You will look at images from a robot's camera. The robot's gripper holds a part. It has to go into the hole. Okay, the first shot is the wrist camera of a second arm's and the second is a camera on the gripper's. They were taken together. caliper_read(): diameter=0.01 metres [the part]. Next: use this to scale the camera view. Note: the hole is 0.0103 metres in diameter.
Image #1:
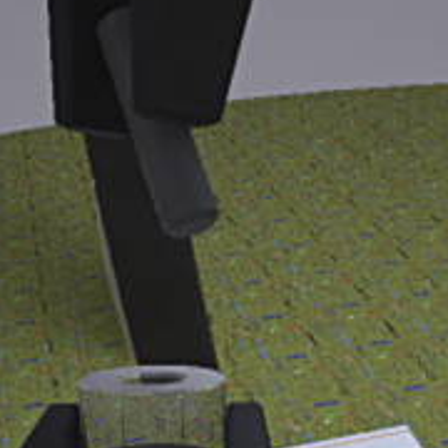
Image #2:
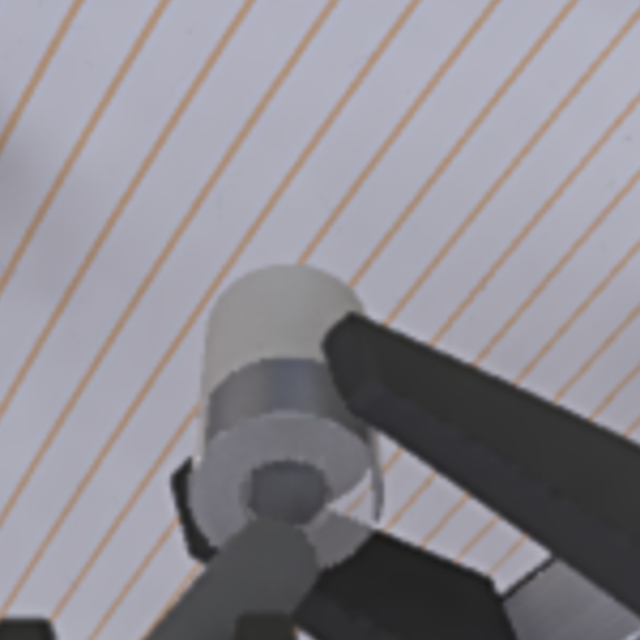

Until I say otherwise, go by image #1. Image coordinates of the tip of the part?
[194, 228]

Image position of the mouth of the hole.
[152, 378]

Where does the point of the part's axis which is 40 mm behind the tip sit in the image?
[127, 35]

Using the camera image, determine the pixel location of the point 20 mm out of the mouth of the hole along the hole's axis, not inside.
[149, 256]

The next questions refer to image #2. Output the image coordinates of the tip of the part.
[282, 548]

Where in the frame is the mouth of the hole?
[286, 497]

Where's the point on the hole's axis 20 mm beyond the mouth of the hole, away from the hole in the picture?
[285, 594]

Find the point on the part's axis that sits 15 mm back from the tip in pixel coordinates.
[216, 629]

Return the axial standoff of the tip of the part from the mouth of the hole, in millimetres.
24.3 mm

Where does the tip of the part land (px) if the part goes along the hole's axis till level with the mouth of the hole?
[284, 431]

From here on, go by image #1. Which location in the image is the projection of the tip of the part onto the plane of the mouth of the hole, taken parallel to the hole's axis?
[195, 370]

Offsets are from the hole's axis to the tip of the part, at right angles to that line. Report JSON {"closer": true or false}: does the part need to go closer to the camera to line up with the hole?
{"closer": true}

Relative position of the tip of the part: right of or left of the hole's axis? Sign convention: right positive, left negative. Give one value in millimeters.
+7.4

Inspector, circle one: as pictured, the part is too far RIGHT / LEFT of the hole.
Right

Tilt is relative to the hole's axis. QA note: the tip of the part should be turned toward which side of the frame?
Left

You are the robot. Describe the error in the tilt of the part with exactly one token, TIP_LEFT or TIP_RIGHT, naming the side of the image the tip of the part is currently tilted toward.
TIP_RIGHT

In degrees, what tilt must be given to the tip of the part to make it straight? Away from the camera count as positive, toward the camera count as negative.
+20°
